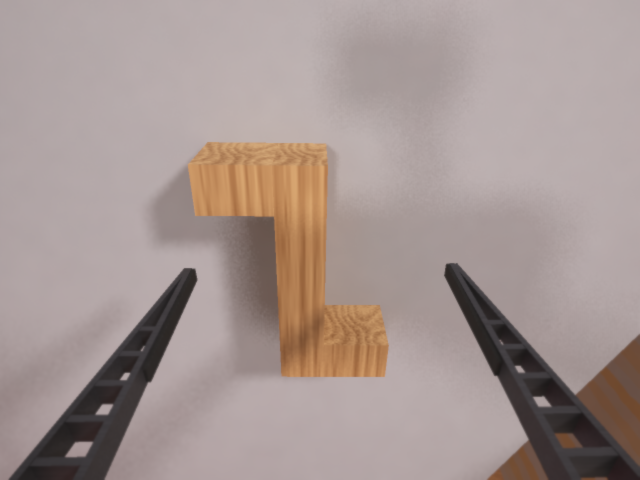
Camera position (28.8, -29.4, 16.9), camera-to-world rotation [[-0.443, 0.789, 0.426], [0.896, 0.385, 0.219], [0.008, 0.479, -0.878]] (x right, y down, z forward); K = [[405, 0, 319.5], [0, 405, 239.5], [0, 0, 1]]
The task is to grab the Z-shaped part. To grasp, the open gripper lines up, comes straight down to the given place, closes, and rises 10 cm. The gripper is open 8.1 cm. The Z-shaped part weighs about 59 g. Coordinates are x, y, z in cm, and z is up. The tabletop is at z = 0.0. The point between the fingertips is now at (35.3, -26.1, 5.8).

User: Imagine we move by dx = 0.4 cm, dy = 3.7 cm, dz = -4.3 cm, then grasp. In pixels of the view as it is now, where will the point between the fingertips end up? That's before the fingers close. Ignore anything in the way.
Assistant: (389, 256)

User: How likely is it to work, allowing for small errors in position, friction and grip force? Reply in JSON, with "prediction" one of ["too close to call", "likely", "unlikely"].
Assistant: {"prediction": "unlikely"}

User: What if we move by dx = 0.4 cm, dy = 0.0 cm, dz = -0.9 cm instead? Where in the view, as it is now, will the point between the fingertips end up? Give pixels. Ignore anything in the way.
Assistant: (315, 265)

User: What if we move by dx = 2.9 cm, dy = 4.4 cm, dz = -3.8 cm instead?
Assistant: (376, 309)

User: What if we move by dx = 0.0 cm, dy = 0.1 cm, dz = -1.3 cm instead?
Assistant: (323, 253)

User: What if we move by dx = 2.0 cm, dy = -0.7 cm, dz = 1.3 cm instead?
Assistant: (272, 334)

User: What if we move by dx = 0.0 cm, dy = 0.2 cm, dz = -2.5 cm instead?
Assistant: (324, 237)

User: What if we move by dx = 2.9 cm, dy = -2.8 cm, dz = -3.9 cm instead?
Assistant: (231, 248)

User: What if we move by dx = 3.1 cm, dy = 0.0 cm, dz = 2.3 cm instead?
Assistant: (277, 387)
